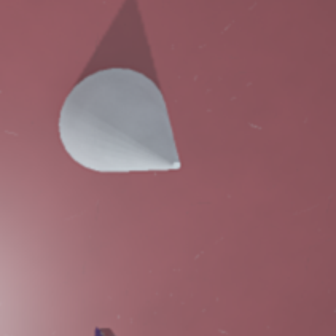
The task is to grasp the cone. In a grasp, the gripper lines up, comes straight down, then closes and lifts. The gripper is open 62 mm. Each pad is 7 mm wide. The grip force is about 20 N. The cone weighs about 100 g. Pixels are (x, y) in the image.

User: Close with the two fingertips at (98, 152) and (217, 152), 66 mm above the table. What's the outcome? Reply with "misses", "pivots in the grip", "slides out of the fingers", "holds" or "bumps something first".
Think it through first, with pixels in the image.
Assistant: Way in: clear.
The fingers overlap it by 19 mm from their tips.
Width at the pads: 17 mm
Once gripped, the pads press on it about 20° from head-on.
Weight: about 100 g
Center of mass: (125, 130), 1 mm horizontally from the middle of where it's gripped
The pads can hold that.
Answer: holds
